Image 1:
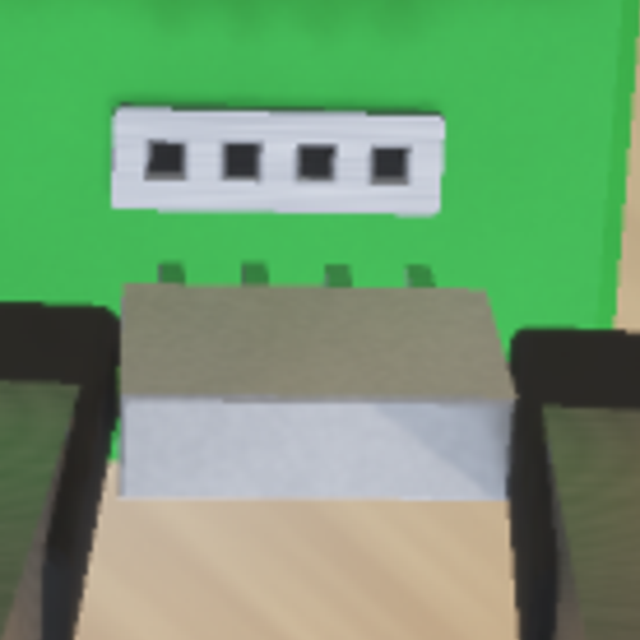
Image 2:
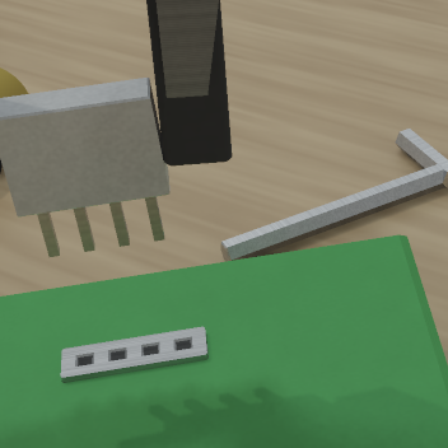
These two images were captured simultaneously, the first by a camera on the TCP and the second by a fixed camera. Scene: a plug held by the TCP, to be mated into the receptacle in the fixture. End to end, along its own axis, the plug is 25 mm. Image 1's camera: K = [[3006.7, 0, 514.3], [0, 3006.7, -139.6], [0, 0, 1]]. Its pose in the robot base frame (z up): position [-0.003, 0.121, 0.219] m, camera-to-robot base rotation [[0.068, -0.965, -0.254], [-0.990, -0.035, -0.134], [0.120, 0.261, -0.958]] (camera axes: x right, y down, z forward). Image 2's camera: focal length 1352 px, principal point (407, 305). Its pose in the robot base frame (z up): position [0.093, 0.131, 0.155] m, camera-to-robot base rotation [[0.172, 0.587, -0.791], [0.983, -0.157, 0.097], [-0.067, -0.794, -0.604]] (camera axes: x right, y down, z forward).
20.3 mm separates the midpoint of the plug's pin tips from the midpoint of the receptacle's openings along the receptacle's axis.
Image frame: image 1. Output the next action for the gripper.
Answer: It's lined up and straight, so push it straight in.
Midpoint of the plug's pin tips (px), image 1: (295, 274)
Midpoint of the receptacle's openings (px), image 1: (278, 162)
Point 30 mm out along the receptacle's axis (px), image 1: (301, 344)
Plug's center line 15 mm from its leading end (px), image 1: (308, 376)
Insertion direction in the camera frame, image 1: [-0.12, -0.26, 0.96]
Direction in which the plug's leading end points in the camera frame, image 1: [-0.12, -0.25, 0.96]
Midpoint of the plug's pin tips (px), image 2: (107, 245)
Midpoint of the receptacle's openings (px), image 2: (134, 351)
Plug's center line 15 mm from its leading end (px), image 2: (85, 157)
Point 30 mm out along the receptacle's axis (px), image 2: (94, 188)
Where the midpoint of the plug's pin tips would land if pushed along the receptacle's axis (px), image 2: (133, 353)
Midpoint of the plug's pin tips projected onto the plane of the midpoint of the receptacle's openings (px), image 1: (280, 158)

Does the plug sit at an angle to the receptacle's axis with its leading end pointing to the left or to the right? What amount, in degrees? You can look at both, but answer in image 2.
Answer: 0 degrees
